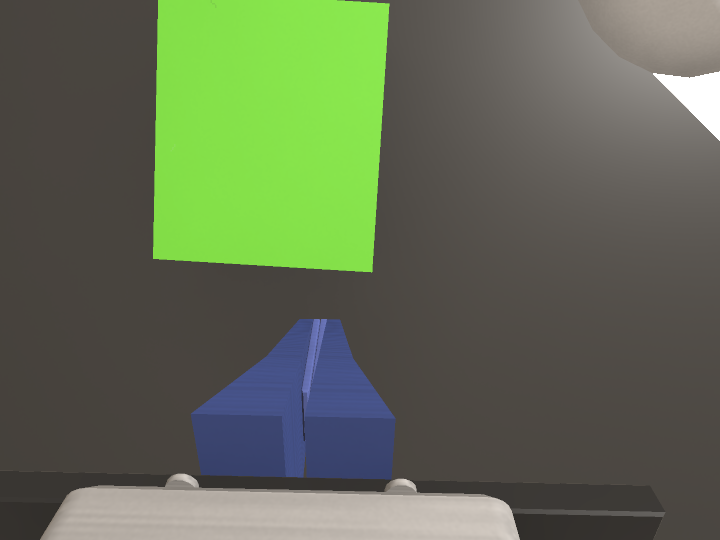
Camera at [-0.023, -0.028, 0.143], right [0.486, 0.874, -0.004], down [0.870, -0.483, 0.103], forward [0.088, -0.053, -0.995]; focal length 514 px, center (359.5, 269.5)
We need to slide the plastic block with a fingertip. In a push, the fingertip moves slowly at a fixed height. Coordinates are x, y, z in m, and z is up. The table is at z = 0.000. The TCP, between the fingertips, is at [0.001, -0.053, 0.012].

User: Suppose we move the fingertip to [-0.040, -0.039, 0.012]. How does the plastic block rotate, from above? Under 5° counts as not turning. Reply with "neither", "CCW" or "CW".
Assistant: neither
